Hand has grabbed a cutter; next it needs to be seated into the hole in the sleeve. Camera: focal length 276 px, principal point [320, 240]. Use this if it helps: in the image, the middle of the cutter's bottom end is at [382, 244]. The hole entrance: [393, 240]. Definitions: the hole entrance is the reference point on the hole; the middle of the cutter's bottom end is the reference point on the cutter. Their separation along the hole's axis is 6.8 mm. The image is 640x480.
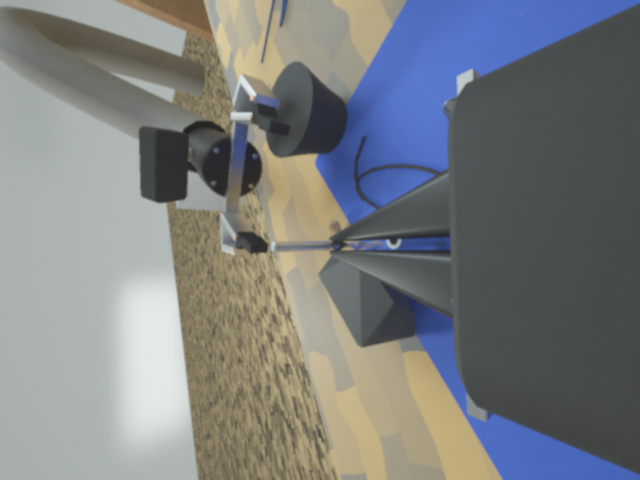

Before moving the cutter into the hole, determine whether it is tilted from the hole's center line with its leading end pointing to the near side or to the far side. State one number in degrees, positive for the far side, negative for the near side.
-8

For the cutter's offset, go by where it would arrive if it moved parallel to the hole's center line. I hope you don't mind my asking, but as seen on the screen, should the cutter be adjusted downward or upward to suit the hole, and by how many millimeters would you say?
Upward, 3 mm

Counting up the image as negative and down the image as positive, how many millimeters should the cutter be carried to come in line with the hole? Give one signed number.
-3 mm

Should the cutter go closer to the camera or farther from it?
Closer

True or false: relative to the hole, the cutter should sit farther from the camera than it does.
False

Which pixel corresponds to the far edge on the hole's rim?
[389, 240]

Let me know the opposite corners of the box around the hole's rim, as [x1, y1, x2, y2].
[389, 235, 397, 245]

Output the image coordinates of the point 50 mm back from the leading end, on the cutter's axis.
[309, 246]

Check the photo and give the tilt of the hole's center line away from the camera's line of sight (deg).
37°

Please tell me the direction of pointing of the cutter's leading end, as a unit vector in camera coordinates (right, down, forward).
[0.86, 0.00, 0.51]

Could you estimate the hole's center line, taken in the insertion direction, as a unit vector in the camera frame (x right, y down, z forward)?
[0.79, 0.00, 0.62]

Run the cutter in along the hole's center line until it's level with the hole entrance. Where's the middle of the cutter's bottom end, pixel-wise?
[389, 244]
